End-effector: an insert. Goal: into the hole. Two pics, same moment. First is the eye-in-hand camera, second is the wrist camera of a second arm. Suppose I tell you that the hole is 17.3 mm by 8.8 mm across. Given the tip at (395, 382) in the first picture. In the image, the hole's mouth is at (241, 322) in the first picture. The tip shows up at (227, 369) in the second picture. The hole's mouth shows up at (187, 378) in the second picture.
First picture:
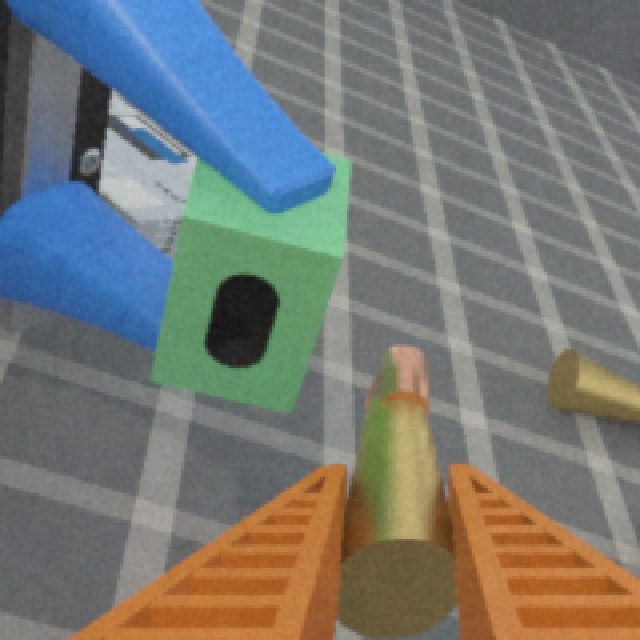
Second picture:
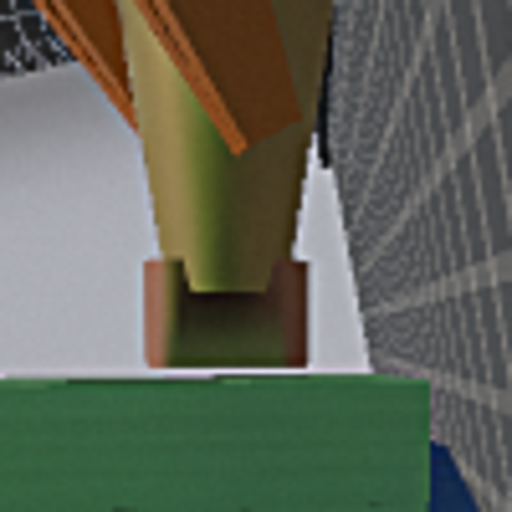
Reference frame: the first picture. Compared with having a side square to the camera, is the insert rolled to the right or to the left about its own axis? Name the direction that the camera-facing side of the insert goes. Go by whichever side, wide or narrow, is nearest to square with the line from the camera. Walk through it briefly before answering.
Across its tip, its midline runs from (374, 377) to (417, 387)
Square to the camera, that would run from (373, 382) to (418, 382)
So it's rolled about 17° to the right
Answer: right

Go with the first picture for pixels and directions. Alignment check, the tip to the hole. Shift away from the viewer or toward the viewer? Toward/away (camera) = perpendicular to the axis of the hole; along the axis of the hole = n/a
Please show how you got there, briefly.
The first picture: tip at (395, 382), hole at (241, 322)
The second picture: tip at (227, 369), hole at (187, 378)
Let g be the gap along the axis, d the offset away from the first picture's camera, and s the offset to the right in the first picture
s ≈ 22.6 mm
In the first picture it looks 4.3 mm out along the axis: 0.64 g + 0.76 d - 0.08 s = 4.3
In the second picture it looks 0.8 mm out along the axis: 1.0 g + 0.03 s = 0.8
Solving: g = 0.1 mm, d = 7.9 mm
Answer: toward

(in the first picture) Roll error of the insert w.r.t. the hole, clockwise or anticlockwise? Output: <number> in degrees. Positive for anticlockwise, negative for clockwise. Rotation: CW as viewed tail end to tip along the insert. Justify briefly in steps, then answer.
Across its tip, its midline runs from (374, 377) to (417, 387)
Matched to the hole, that would run from (374, 377) to (416, 387)
So it's rolled about 1° anticlockwise
Answer: 1

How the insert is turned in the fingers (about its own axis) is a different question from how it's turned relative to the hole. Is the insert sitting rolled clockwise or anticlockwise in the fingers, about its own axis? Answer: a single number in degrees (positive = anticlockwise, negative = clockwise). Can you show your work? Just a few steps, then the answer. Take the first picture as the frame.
Across its tip, its midline runs from (374, 377) to (417, 387)
Square in the fingers, that would run from (373, 382) to (418, 382)
So it's rolled about 17° clockwise
Answer: -17

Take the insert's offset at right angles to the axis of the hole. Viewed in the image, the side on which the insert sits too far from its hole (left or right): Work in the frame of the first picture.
Right

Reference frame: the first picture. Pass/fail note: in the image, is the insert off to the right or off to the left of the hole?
Off to the right
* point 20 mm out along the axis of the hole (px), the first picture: (224, 422)
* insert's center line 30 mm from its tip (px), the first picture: (395, 542)
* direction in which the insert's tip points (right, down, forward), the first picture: [0.00, -0.75, 0.67]
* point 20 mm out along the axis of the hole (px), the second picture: (181, 81)
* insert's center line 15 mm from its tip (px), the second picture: (226, 202)
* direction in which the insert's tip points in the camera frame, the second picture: [0.00, 0.99, 0.13]
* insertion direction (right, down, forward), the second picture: [0.01, 0.99, 0.15]
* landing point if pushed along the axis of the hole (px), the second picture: (227, 371)
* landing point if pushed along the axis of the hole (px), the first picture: (395, 381)
